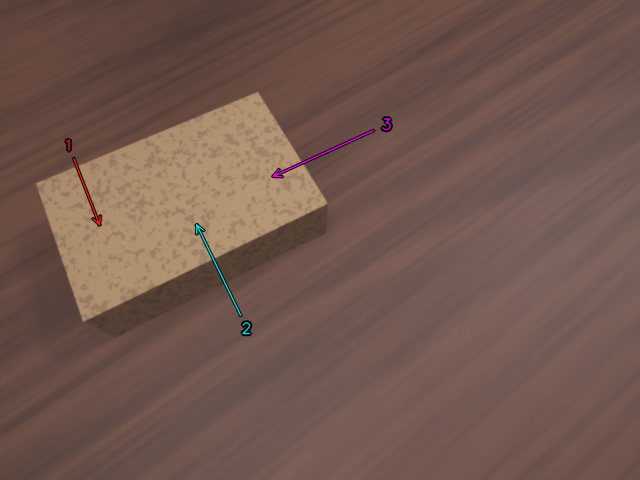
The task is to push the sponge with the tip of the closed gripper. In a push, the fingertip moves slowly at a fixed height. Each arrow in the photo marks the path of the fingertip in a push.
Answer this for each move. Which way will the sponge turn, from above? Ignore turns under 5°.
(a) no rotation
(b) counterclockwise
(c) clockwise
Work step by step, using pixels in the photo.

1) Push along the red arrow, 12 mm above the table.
Center of mass: (189, 209)
Path: (73, 158) to (99, 224)
Looking along the push, its line passes 36 mm right of the center of mass.
Pushing on the right turns it counterclockwise.
Answer: b
